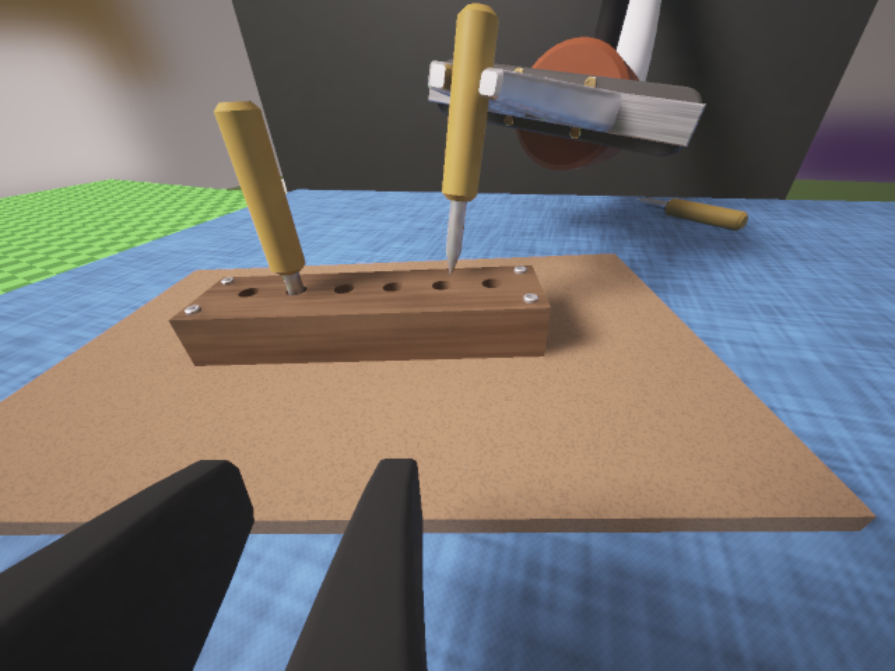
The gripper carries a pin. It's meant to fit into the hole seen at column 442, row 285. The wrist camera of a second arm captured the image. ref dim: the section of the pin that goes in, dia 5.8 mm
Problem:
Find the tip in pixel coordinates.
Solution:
[451, 274]
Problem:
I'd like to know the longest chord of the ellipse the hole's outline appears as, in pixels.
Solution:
20
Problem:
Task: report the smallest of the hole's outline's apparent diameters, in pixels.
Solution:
9
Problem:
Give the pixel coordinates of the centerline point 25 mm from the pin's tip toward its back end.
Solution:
[458, 205]
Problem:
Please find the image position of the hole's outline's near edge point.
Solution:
[442, 289]
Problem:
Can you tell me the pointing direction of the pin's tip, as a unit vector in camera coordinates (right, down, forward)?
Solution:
[-0.10, 0.90, 0.43]
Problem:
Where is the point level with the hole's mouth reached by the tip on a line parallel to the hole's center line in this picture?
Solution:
[451, 277]
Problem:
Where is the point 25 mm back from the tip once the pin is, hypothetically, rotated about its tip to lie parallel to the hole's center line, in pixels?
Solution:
[447, 207]
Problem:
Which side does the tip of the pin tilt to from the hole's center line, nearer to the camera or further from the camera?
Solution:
Nearer
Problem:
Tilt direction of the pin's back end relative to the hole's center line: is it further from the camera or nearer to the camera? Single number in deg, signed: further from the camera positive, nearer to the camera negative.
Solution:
8
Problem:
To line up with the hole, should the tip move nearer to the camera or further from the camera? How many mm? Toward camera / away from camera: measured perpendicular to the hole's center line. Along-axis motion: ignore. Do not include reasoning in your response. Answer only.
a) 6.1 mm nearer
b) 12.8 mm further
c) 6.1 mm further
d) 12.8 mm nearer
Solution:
a
